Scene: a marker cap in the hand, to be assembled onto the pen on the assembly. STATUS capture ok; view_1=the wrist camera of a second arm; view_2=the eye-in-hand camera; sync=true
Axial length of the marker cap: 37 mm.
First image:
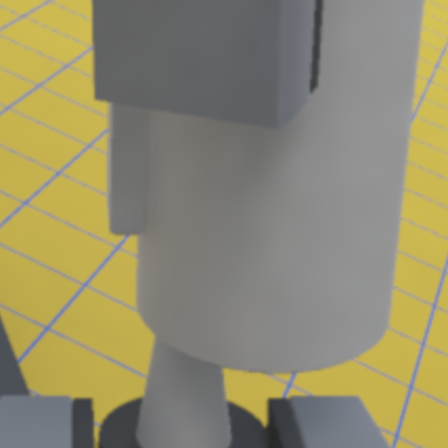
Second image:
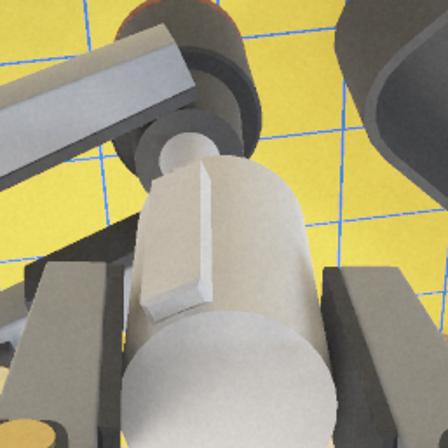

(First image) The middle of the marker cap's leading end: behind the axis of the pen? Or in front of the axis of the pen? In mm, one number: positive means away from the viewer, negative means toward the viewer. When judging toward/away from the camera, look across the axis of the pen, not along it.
+1.6
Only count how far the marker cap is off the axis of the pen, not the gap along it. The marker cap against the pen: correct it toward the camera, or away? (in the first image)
toward the camera
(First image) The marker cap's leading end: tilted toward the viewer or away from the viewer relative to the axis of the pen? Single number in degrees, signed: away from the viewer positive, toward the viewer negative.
+3
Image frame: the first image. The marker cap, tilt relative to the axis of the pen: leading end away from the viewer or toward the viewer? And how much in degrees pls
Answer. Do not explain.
Away, 3 deg
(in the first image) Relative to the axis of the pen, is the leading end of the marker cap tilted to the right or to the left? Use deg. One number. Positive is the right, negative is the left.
-1
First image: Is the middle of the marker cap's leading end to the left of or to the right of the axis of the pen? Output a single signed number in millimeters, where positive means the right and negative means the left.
+5.6
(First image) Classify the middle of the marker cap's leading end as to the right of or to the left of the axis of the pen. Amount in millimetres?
Right, 5.6 mm
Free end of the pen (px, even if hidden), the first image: (187, 320)
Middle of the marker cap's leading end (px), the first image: (261, 306)
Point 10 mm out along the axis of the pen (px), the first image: (191, 199)
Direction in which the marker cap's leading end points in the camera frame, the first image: [-0.01, 0.91, 0.42]
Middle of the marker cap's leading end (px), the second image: (221, 231)
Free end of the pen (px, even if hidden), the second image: (193, 191)
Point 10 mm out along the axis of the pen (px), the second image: (196, 224)
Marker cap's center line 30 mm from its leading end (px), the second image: (225, 366)
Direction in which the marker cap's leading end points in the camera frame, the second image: [0.03, -0.31, 0.95]
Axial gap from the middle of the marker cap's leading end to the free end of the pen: 0.7 mm
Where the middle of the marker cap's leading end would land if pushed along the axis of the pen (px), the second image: (220, 229)
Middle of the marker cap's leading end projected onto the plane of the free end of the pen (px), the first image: (261, 314)
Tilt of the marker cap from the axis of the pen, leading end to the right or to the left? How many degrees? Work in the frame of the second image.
Right, 3 deg
